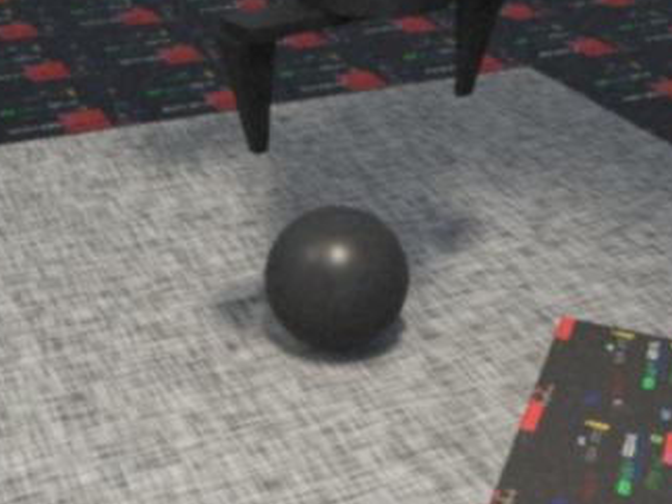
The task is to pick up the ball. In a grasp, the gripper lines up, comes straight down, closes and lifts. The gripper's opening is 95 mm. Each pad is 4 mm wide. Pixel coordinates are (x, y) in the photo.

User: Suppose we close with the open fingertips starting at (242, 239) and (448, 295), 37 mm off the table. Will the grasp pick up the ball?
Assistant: Yes.
